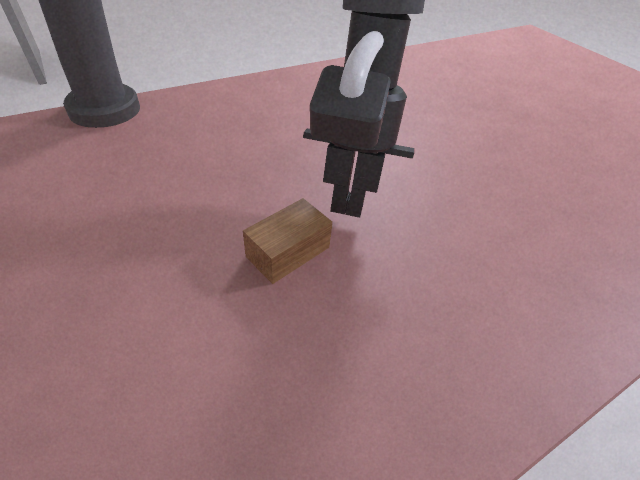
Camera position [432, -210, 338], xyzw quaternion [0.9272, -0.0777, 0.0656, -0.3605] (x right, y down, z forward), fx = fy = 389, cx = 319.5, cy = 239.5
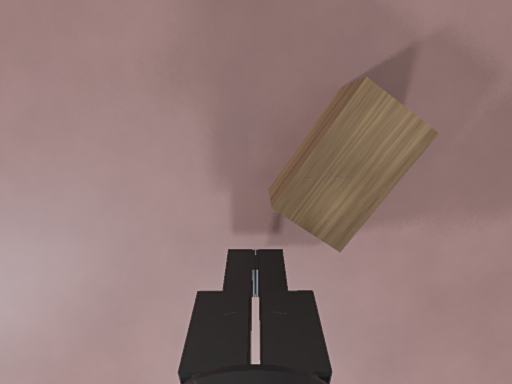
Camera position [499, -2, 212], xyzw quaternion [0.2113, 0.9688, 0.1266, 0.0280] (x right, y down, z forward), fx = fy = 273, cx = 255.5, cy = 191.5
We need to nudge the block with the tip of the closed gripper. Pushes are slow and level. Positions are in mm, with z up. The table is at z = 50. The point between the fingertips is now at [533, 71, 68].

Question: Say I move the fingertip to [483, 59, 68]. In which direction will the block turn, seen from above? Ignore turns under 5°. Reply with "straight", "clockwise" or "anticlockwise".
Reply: anticlockwise

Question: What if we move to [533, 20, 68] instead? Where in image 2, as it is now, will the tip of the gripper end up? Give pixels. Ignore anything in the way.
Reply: [216, 185]

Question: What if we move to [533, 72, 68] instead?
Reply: [256, 262]

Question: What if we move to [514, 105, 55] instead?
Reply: [303, 282]

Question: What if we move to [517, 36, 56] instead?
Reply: [255, 193]

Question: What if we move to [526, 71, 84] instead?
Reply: [268, 272]
